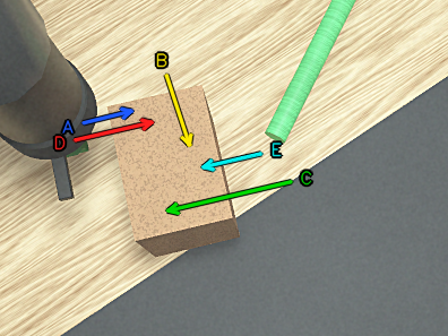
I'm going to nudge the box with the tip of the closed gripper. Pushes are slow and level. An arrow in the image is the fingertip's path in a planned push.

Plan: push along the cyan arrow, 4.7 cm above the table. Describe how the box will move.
It slides along with almost no turn.

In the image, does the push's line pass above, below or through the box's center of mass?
Through it

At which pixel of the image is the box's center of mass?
[177, 175]

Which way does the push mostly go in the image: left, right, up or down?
left

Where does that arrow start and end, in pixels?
From [260, 153] to [203, 167]
